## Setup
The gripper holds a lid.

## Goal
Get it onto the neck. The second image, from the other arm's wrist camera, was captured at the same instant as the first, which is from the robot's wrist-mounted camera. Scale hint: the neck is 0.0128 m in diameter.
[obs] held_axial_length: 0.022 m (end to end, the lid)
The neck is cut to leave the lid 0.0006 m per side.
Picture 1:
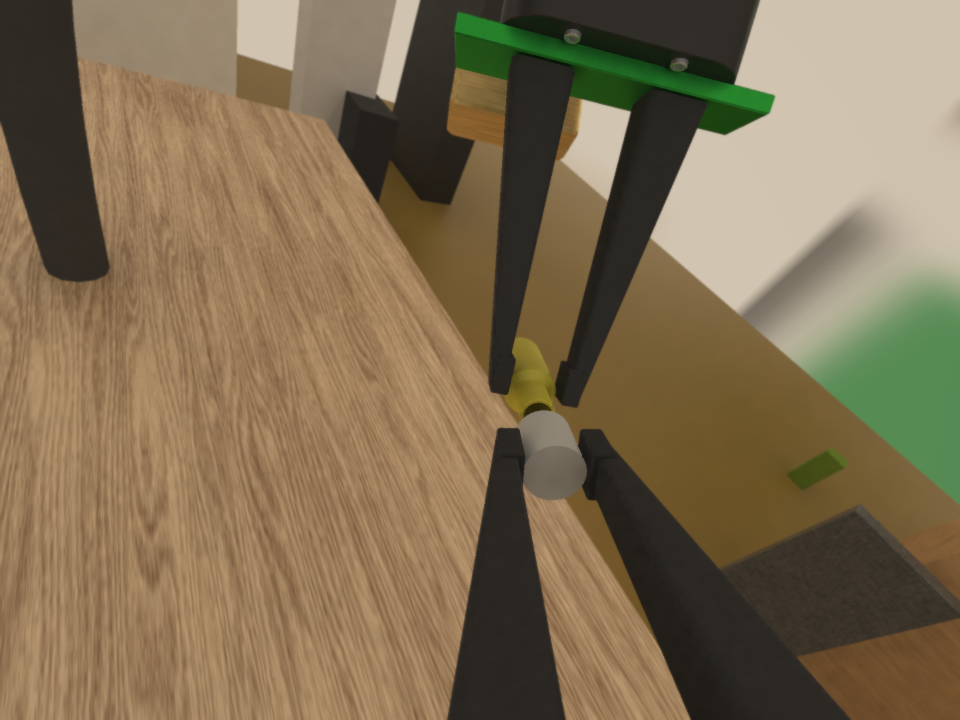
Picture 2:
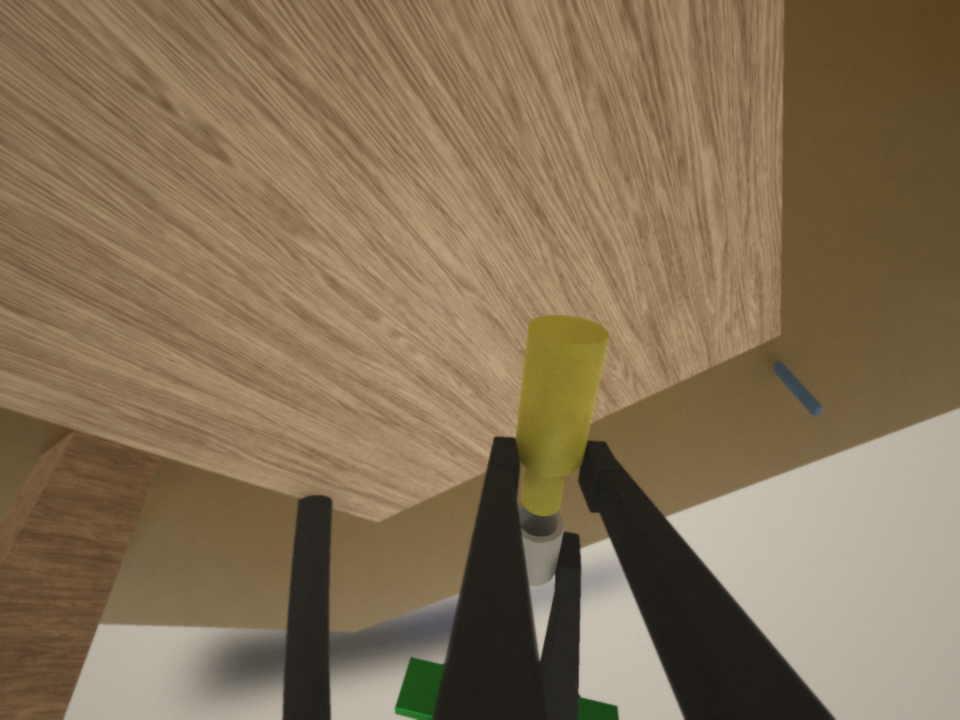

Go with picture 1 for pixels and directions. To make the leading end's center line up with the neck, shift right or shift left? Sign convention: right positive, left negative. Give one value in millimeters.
1
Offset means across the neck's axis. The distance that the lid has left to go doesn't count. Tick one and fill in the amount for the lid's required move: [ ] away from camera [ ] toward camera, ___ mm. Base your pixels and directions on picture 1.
Toward camera, 2 mm
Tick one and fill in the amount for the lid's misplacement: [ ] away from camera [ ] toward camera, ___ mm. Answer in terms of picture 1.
Away from camera, 2 mm
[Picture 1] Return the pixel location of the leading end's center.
[542, 434]
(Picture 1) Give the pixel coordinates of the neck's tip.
[537, 415]
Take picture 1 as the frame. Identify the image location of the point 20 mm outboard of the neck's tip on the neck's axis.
[547, 446]
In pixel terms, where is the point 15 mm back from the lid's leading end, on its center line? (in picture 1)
[550, 460]
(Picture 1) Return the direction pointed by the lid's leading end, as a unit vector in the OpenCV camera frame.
[-0.02, -0.35, 0.94]
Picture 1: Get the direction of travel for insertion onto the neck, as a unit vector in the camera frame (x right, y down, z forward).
[-0.02, -0.35, 0.94]
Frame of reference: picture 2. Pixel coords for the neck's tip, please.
[540, 501]
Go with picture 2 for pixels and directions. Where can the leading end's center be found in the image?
[537, 519]
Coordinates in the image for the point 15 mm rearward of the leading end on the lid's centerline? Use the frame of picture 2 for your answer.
[532, 550]
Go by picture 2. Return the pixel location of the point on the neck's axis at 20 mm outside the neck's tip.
[533, 543]
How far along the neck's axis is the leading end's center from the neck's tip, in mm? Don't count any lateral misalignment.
10 mm
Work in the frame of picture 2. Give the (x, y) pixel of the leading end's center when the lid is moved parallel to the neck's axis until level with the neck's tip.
[540, 497]
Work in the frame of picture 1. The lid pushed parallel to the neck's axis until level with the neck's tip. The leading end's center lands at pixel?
[537, 419]
